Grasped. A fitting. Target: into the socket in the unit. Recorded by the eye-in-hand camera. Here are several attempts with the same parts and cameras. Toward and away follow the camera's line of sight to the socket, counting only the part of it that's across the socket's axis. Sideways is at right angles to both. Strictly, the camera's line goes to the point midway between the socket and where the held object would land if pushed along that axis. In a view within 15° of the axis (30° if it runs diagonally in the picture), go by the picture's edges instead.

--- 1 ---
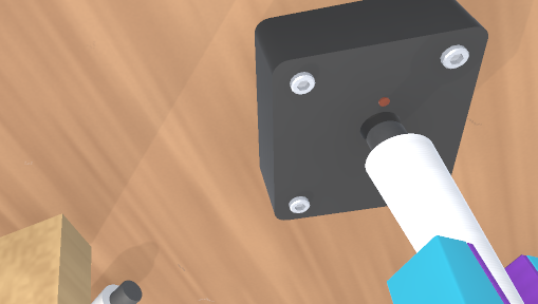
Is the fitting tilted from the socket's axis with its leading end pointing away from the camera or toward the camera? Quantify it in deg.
away, 0.1 deg
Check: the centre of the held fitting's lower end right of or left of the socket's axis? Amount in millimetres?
0.0 mm

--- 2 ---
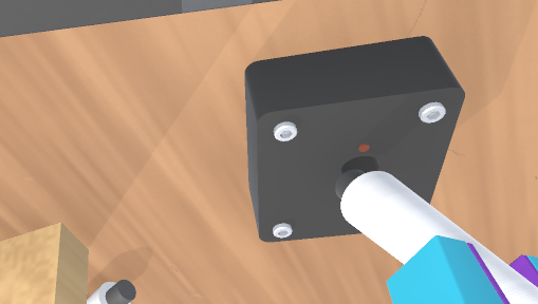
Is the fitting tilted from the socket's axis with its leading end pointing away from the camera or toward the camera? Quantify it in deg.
away, 18.8 deg
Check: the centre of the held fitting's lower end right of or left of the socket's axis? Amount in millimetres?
left, 2.8 mm

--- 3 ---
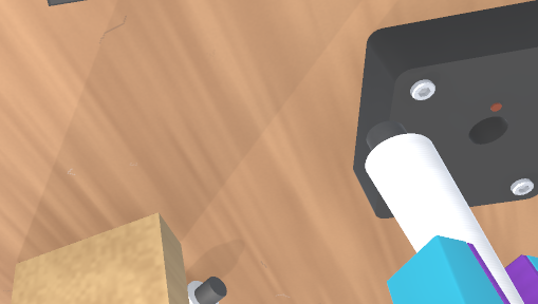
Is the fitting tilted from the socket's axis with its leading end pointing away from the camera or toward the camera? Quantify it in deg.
0.0 deg
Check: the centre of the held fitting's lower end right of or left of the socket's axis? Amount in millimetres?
left, 16.2 mm

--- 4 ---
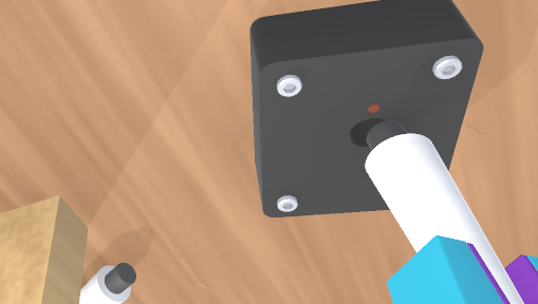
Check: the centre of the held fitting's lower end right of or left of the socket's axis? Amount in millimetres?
right, 2.4 mm

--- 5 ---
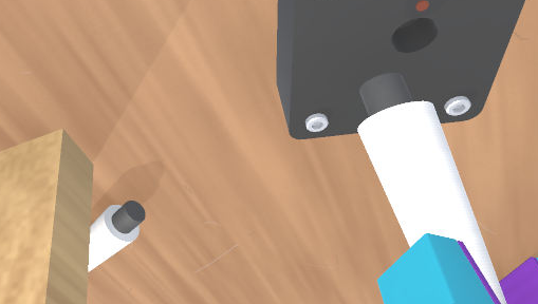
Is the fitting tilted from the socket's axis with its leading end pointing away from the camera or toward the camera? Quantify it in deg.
toward, 20.8 deg
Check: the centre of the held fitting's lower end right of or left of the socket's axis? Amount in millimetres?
left, 8.2 mm

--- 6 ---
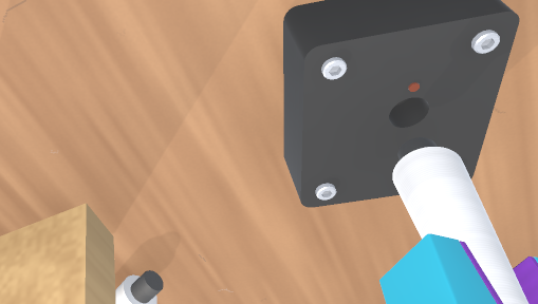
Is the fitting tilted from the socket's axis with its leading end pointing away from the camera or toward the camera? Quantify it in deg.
away, 11.0 deg
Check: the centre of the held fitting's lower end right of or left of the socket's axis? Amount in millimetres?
left, 2.7 mm
